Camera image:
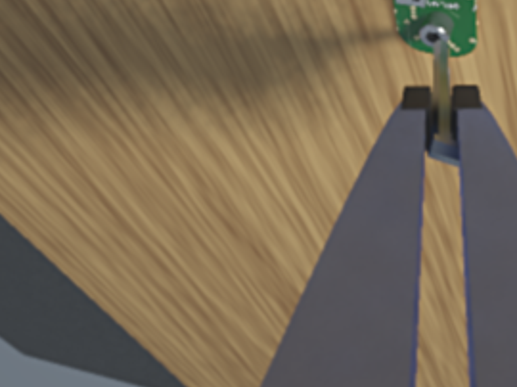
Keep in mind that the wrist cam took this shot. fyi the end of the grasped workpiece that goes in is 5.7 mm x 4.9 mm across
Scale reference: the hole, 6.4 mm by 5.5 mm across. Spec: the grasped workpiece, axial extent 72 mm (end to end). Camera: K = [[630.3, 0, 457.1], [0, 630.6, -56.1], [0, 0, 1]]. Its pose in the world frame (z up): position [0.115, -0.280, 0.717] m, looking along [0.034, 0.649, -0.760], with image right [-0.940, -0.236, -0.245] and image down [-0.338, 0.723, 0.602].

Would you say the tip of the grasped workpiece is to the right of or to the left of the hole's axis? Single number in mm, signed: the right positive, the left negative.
4
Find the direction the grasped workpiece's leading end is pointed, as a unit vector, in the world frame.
[0.13, 0.50, -0.86]
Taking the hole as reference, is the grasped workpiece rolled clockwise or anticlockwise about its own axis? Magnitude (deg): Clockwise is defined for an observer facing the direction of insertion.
Can't tell exactly from this view: probably between 52.0° clockwise and 9.0° clockwise. I'd look again from closer, or from another side.
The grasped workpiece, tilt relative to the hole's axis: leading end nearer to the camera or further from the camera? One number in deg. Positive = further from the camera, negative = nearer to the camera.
30.2
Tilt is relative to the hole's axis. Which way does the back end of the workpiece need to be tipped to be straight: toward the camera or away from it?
The back end needs to be tipped away from the camera.
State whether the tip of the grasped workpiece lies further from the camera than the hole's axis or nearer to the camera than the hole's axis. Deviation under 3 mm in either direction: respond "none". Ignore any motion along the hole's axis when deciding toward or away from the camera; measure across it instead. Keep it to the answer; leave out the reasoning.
none
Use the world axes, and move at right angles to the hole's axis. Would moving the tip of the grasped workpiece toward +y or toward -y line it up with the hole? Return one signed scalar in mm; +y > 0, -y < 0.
1
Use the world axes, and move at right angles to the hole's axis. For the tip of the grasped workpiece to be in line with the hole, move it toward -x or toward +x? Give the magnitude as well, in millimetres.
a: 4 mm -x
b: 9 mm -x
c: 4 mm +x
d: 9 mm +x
c
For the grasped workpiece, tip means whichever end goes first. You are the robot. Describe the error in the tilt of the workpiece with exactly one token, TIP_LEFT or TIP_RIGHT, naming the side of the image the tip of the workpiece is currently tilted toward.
TIP_LEFT
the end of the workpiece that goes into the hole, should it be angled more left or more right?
right
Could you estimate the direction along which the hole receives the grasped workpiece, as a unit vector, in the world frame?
[0.00, 0.00, -1.00]
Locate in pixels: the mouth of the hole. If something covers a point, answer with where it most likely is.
(433, 37)
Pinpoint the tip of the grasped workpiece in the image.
(441, 46)
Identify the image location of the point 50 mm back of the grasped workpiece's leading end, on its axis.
(441, 112)
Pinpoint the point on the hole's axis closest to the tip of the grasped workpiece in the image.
(430, 45)
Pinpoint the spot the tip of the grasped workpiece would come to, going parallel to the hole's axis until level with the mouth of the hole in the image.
(444, 38)
